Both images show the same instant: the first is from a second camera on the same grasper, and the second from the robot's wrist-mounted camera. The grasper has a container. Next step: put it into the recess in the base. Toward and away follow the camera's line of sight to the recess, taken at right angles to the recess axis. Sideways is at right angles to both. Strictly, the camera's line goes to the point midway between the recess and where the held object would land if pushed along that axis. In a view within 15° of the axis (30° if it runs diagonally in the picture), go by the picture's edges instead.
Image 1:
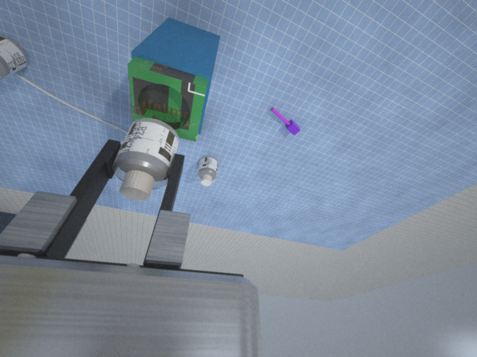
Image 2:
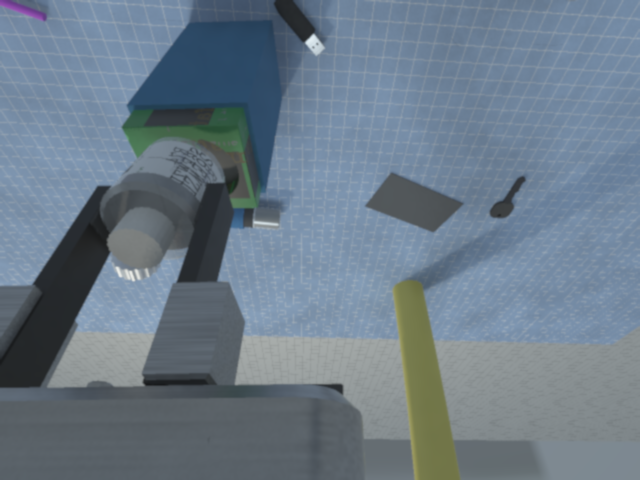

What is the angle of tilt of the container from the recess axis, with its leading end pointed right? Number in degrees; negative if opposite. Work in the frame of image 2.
5

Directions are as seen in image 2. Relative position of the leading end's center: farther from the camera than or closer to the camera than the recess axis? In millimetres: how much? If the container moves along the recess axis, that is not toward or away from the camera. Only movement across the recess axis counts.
closer, 11.0 mm

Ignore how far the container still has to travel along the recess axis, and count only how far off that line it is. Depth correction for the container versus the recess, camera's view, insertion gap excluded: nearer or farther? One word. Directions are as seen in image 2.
farther

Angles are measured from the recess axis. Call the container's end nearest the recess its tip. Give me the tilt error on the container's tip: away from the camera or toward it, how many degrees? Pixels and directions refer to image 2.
Away from the camera, 8°

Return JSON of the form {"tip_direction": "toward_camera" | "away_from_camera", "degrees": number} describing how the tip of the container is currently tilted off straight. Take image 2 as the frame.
{"tip_direction": "away_from_camera", "degrees": 8}

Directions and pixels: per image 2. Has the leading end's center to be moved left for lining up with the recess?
no
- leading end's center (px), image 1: (156,134)
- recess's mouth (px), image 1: (164,108)
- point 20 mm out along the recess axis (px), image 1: (157,123)
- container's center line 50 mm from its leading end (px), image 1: (135,192)
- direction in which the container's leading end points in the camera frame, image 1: [0.04, -0.84, 0.54]
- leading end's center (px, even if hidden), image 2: (185,172)
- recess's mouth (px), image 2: (199,171)
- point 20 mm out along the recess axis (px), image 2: (189,198)
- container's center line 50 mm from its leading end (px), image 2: (137,246)
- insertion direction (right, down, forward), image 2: [0.00, -0.75, 0.67]
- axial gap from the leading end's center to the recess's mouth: 16.8 mm
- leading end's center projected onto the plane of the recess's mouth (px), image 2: (195,150)
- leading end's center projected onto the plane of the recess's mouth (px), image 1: (162,121)

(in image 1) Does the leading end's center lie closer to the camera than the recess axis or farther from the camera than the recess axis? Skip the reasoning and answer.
farther

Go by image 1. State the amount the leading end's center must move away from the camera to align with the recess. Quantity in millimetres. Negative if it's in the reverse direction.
-12.1
